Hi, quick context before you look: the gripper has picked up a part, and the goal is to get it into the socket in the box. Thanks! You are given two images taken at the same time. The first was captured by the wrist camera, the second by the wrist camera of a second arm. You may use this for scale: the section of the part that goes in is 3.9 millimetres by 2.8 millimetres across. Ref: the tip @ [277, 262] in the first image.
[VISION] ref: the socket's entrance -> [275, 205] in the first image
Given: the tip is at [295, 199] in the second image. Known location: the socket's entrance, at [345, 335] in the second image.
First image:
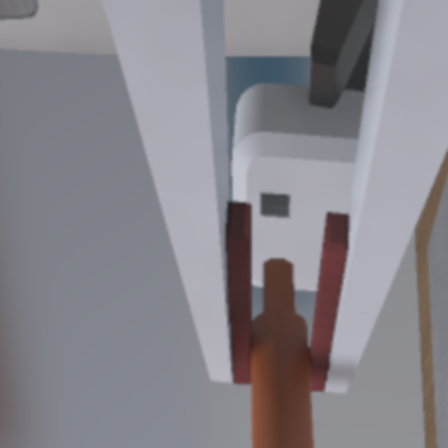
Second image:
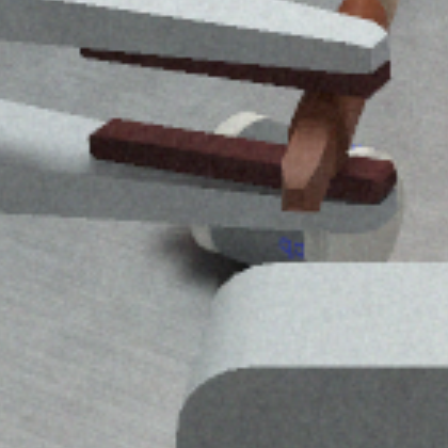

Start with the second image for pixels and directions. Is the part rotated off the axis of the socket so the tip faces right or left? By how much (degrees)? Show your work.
Tip at [295, 199]
30 mm back along its center line: [346, 66]
If it were straight, that would be at [329, 54]
The difference has a component of 19.5 px right
At about 11.44 px/mm, that's 19.5 / 11.44 = 1.7 mm
Its back end leans asin(1.7 / 30) = 3° that way, so its tip points left
Final answer: Left, 3°
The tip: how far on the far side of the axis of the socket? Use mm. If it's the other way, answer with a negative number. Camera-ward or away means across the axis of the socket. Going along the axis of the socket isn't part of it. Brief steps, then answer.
The second image: tip at [295, 199], socket at [345, 335]
The first image: tip at [277, 262], socket at [275, 205]
Let g be the gap along the axis, d the offset away from the second image's camera, and s the offset to the right in the second image
s ≈ -5.4 mm
In the second image it looks 9.5 mm out along the axis: 0.47 g - 0.88 d - 0.03 s = 9.5
In the first image it looks 0.5 mm across the axis (right is positive): 0.98 d + 0.22 s = 0.5
Solving: g = 23.1 mm, d = 1.7 mm
Final answer: 1.7
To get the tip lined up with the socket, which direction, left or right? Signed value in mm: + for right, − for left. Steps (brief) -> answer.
Tip at [295, 199], socket at [345, 335]
Gap along the axis ≈ 22.8 mm
Pushed straight in, it lands at [262, 344]
Its miss has a component of 80.6 px left
Scale that way ≈ 15.02 px/mm
Offset = 80.6 / 15.02 = 5.4 mm
Final answer: 5.4
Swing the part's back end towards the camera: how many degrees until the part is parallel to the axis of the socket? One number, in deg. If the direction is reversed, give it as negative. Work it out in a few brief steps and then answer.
Tip at [295, 199]
30 mm back along its center line: [346, 66]
If it were straight, that would be at [329, 54]
The difference has a component of 8.1 px farther from the camera
At about 10.62 px/mm, that's 8.1 / 10.62 = 0.8 mm
Its back end leans asin(0.8 / 30) = 2° that way, so its tip points closer to the camera
Final answer: 2
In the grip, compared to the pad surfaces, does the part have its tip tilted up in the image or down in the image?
Up
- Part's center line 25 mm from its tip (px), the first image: [281, 403]
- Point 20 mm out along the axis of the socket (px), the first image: [272, 288]
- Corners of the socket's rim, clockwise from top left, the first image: [260, 192], [290, 195], [289, 218], [260, 215]
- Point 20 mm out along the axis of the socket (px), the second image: [366, 208]
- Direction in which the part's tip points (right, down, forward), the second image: [-0.05, 0.27, -0.96]
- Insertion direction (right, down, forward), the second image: [0.00, 0.31, -0.95]
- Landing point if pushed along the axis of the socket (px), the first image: [280, 166]
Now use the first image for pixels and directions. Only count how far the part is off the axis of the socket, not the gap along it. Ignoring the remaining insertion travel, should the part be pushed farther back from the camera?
Yes.
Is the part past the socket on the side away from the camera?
No
